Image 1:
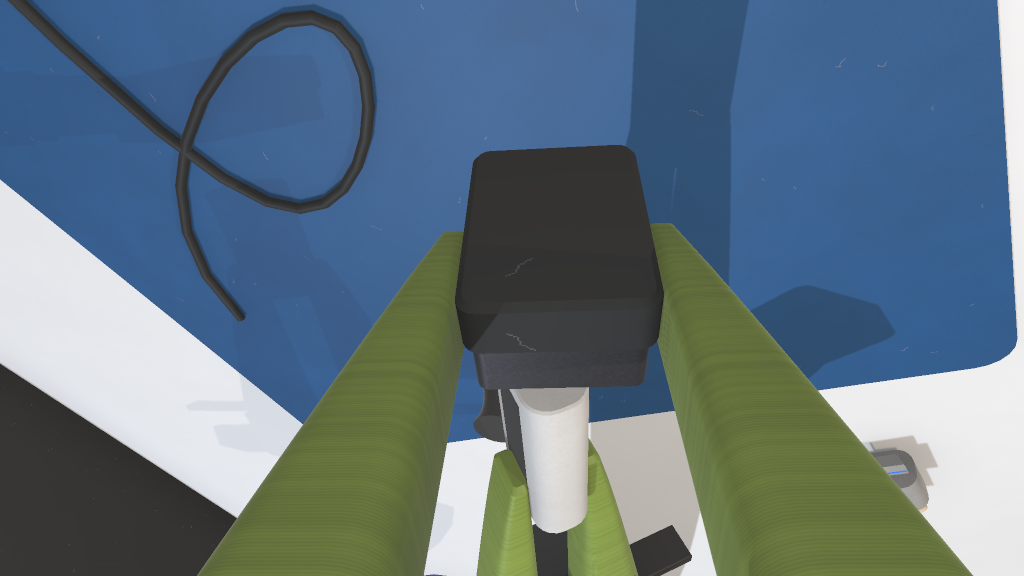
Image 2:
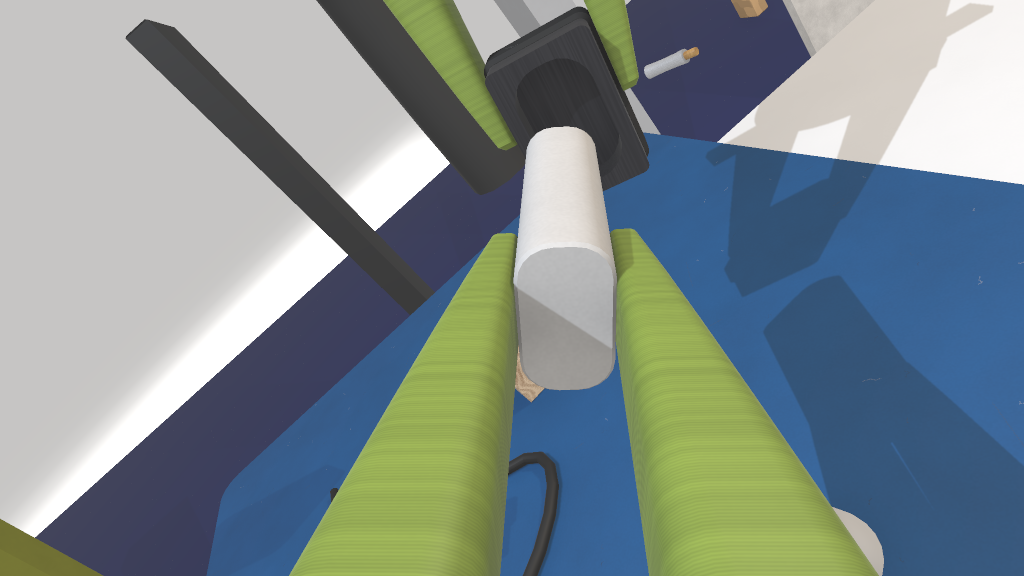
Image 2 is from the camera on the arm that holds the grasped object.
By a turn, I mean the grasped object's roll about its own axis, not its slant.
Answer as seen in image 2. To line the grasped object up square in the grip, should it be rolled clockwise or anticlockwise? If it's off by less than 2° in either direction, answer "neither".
neither
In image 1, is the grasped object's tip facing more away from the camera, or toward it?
Toward
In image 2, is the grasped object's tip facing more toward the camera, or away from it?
Away
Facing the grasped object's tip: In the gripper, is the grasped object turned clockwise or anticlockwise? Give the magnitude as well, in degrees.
0°
